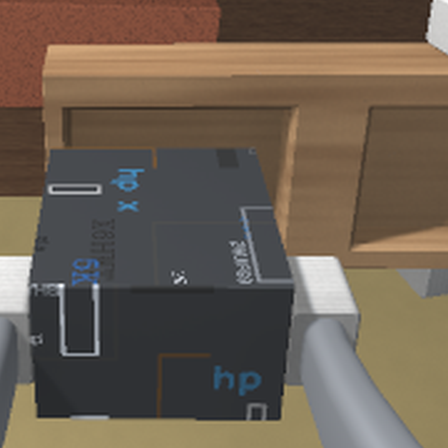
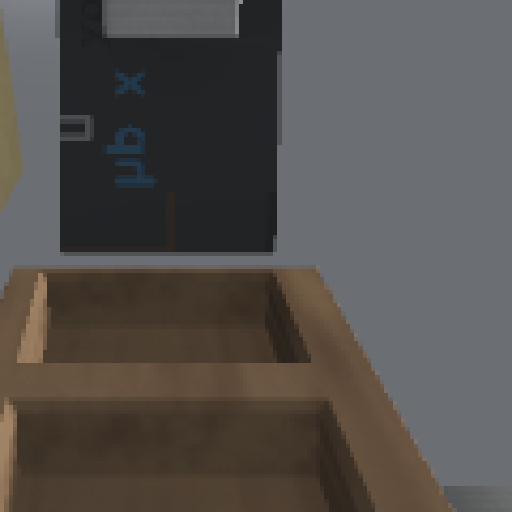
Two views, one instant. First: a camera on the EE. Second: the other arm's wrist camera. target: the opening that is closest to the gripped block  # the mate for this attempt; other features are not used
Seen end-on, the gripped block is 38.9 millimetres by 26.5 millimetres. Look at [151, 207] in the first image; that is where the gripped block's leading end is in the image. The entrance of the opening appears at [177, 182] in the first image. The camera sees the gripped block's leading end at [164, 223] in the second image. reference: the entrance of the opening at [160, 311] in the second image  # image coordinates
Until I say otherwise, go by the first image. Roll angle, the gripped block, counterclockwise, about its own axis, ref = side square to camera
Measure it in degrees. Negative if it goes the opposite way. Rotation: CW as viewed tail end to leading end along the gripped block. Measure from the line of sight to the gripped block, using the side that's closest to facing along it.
-3.3
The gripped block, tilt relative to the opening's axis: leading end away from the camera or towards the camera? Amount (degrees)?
away, 0.1°
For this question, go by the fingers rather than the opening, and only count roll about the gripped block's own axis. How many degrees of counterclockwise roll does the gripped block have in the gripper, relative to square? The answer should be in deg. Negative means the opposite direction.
0.0
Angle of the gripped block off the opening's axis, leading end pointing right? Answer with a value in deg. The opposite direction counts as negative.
0.2
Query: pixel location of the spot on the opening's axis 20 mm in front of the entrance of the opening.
[183, 235]
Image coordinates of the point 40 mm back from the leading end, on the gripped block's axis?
[158, 343]
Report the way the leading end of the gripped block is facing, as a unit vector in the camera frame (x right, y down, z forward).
[0.03, -0.44, 0.90]
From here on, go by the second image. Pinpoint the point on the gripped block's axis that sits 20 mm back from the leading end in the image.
[165, 76]
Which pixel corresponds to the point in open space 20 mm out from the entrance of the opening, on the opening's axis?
[161, 163]
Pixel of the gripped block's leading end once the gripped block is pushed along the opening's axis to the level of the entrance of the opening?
[163, 300]
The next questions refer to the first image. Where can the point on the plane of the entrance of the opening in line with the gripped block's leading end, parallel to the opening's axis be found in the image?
[149, 179]
